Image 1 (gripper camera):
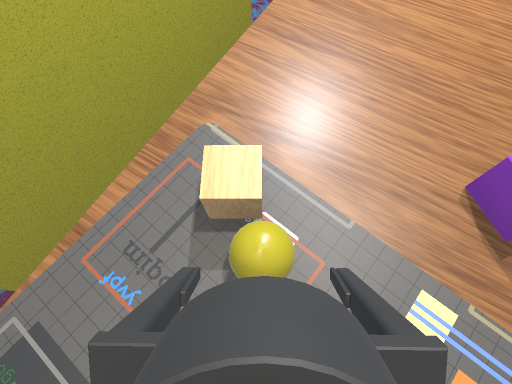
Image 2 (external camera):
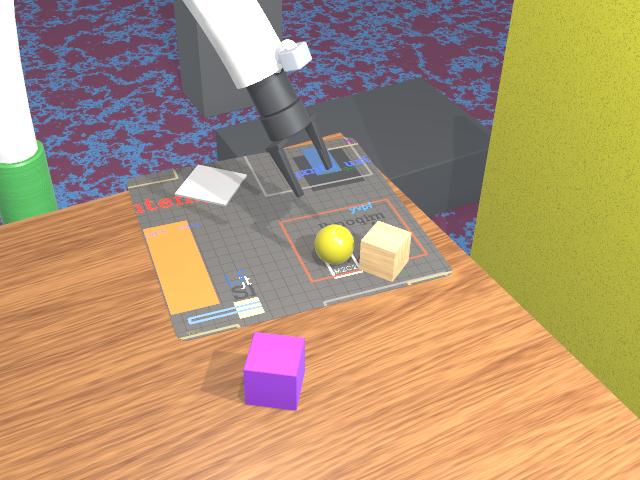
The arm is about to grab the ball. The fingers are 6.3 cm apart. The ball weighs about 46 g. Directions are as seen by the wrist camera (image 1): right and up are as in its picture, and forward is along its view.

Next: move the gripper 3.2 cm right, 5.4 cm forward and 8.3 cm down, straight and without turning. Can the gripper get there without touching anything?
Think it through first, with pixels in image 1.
Path of the gripper's tip: (264, 272) to (310, 376)
Height above the table: 11.8 cm to 3.5 cm
Nothing is in the way.
Answer: Yes.

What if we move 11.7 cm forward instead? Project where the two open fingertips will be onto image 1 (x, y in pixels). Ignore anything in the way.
(224, 237) and (297, 237)

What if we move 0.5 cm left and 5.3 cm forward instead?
(207, 251) and (302, 251)

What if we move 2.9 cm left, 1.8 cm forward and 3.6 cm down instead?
(154, 329) and (269, 330)

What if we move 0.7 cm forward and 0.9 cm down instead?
(203, 285) and (326, 286)

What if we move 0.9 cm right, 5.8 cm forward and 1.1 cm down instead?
(229, 266) and (322, 266)

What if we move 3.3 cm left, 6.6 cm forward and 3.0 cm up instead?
(170, 205) and (259, 205)

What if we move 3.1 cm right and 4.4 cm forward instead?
(261, 254) and (361, 254)

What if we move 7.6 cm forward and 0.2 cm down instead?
(219, 248) and (304, 248)
